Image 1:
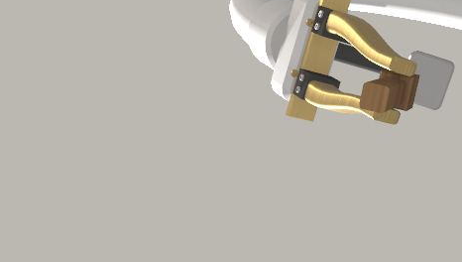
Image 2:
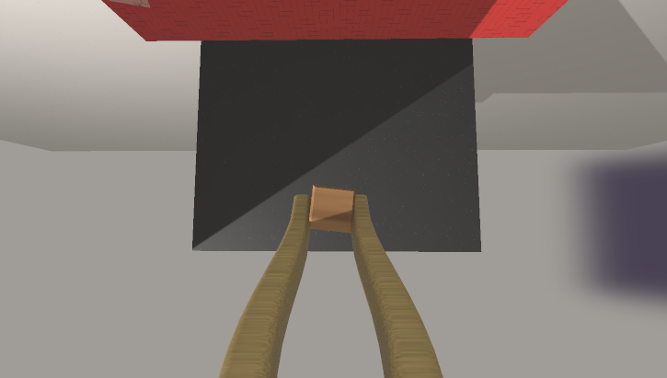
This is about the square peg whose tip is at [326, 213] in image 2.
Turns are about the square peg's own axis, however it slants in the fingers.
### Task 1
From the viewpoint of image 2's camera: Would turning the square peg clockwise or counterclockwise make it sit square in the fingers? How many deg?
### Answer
counterclockwise, 6°
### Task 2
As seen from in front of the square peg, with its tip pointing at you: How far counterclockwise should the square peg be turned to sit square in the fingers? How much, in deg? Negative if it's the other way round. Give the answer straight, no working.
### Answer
-6
